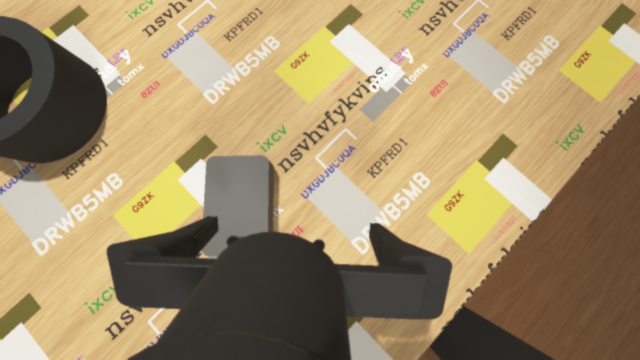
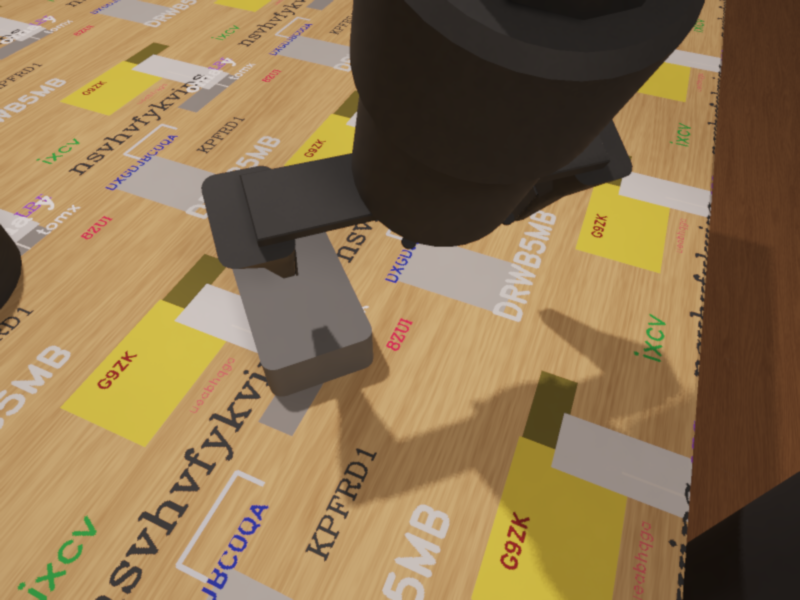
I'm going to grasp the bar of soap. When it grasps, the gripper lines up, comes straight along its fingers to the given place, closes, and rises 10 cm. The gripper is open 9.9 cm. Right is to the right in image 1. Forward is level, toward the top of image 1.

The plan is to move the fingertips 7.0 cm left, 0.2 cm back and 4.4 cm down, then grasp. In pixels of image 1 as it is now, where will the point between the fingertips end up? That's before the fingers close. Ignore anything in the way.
[214, 227]

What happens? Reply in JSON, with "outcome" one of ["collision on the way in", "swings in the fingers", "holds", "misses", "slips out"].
{"outcome": "holds"}
